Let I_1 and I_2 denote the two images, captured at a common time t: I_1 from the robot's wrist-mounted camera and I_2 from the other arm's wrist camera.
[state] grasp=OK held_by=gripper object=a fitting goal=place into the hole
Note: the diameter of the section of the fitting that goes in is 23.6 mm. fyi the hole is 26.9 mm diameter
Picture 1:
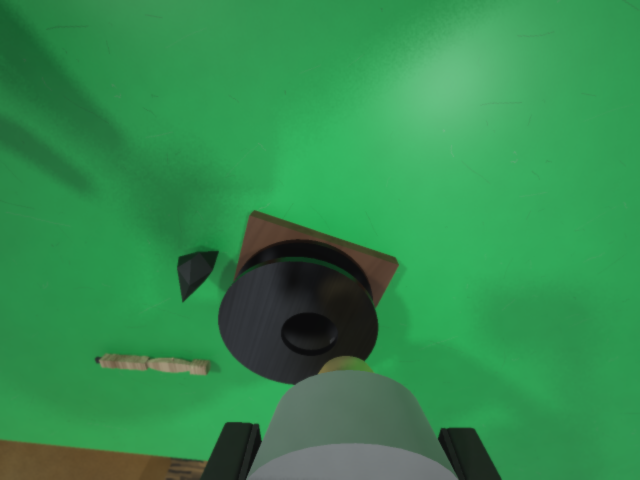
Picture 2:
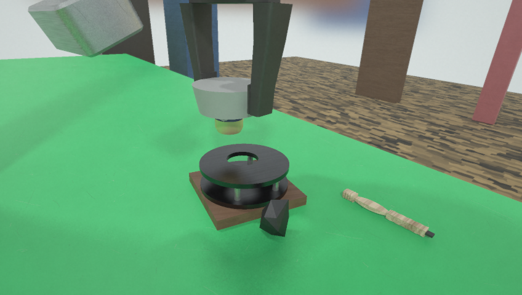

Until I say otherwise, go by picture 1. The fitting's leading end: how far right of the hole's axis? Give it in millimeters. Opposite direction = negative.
+16.3
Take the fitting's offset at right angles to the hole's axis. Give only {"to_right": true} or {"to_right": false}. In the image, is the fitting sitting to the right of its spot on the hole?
{"to_right": true}
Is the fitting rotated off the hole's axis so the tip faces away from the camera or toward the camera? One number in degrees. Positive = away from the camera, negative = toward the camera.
0.0
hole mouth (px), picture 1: (309, 335)
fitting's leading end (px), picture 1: (346, 374)
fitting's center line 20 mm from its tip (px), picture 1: (348, 427)
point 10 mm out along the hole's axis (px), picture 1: (307, 352)
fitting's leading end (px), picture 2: (229, 130)
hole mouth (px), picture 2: (242, 158)
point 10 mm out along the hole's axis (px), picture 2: (242, 147)
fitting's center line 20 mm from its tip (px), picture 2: (229, 107)
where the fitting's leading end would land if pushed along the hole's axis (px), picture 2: (229, 152)
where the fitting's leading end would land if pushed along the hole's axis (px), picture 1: (344, 335)
